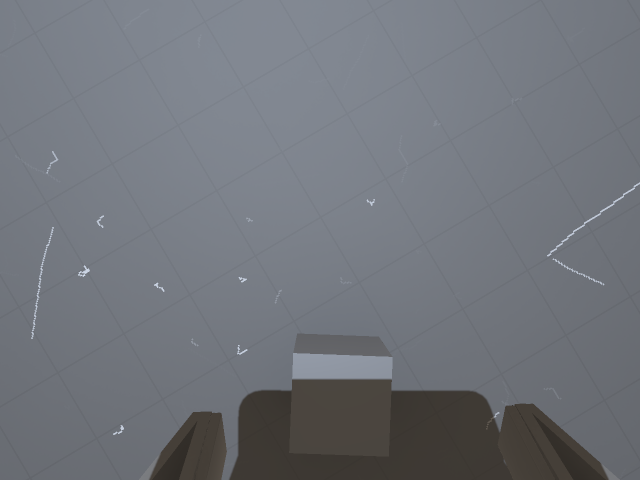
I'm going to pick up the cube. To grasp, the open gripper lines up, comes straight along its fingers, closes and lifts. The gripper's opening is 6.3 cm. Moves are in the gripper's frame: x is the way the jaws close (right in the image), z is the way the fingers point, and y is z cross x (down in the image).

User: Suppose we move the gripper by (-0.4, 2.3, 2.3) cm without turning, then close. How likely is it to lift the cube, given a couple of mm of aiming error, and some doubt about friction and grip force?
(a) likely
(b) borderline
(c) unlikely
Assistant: b
